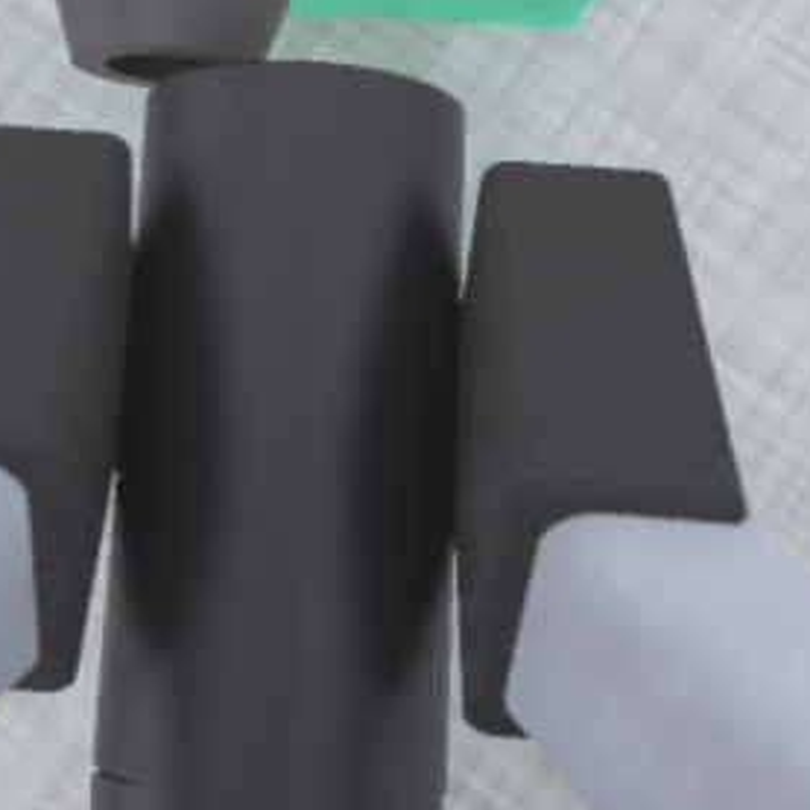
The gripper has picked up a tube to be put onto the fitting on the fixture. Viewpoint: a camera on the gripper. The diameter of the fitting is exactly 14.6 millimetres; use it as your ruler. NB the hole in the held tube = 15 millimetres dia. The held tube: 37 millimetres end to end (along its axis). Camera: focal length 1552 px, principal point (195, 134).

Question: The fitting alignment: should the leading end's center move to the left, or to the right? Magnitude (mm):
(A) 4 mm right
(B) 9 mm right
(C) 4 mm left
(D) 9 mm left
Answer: D
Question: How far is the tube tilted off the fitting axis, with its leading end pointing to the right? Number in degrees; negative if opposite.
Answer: 0
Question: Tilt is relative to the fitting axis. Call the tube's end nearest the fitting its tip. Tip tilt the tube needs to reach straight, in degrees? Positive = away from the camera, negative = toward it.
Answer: -4°
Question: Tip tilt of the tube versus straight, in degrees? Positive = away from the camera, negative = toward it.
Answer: +4°
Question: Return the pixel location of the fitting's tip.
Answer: (164, 69)
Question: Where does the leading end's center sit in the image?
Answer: (305, 106)
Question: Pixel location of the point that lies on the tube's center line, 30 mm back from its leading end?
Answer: (275, 635)
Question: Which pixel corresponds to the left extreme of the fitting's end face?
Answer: (70, 62)
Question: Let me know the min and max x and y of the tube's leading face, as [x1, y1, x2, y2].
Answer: [146, 58, 466, 146]
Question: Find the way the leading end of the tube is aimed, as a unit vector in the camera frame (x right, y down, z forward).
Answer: [0.07, -0.97, 0.25]
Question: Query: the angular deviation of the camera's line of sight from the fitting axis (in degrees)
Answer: 77°
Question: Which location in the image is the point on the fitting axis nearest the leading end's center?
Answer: (162, 98)
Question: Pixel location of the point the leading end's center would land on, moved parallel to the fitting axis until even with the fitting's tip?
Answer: (306, 76)
